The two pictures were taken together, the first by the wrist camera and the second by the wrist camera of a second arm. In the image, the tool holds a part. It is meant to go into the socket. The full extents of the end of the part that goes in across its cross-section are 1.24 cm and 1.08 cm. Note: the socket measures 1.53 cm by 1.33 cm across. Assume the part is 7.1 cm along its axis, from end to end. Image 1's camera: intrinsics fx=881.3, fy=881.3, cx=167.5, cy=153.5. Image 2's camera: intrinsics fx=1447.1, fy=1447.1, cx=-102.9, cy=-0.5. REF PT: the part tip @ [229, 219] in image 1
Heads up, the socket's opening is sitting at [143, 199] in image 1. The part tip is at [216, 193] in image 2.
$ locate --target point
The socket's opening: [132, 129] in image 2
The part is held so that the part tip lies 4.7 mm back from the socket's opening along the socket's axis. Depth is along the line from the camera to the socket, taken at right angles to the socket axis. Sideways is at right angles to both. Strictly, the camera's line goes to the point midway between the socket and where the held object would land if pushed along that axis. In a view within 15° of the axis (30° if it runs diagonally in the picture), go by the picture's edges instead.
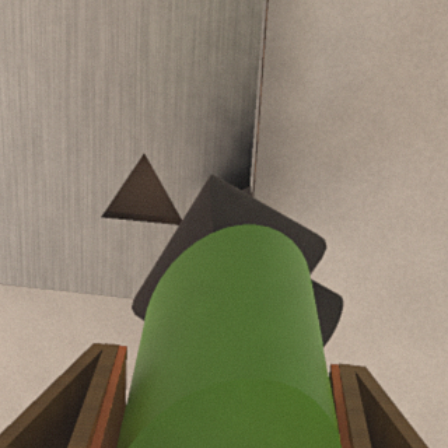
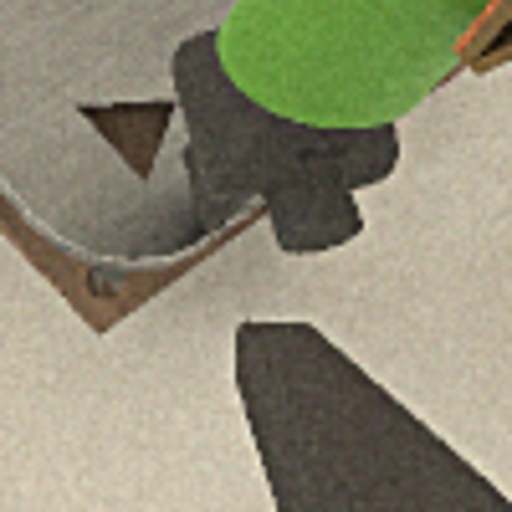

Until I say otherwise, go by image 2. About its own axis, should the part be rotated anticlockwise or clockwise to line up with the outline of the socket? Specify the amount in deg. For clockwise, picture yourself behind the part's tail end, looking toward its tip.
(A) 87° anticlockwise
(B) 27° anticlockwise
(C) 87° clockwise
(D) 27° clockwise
B
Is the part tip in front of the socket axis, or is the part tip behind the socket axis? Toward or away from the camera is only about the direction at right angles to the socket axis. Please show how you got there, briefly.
Image 2: tip at [216, 193], socket at [132, 129]
Image 1: tip at [229, 219], socket at [143, 199]
Let g be the gap along the axis, d the offset away from image 2's camera, and s the offset to the right in image 2
s ≈ 13.9 mm
In image 2 it looks -3.9 mm out along the axis: 0.54 g + 0.84 d - 0.05 s = -3.9
In image 1 it looks -2.5 mm out along the axis: 0.46 g - 0.62 d - 0.64 s = -2.5
Solving: g = 4.7 mm, d = -6.8 mm
Answer: In front
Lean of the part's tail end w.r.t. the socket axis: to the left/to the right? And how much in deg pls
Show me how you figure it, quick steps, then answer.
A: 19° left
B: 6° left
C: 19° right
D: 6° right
Tip at [216, 193]
30 mm back along its center line: [308, 77]
If it were straight, that would be at [278, 75]
The difference has a component of 29.0 px to the right
At about 8.74 px/mm, that's 29.0 / 8.74 = 3.3 mm
Its tail end leans asin(3.3 / 30) = 6° that way, so its tip points to the left
Answer: D
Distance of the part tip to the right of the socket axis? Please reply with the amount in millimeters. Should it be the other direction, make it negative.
+13.9
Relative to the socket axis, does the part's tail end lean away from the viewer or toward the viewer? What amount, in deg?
3° away
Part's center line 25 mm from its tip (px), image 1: [227, 282]
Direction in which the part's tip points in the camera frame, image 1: [0.08, -0.29, 0.95]
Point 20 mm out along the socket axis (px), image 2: [163, 52]
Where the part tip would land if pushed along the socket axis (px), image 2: [208, 209]
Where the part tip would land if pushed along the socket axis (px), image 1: [231, 207]
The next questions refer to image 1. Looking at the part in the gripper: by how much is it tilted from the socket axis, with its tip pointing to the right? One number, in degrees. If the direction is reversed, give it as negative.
-3
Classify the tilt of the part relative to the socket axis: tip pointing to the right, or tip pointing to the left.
Left
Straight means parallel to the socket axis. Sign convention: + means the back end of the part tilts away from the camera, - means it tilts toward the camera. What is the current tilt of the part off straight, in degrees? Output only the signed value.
-7
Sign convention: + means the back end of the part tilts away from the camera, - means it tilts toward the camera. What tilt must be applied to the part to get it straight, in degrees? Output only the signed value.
+7
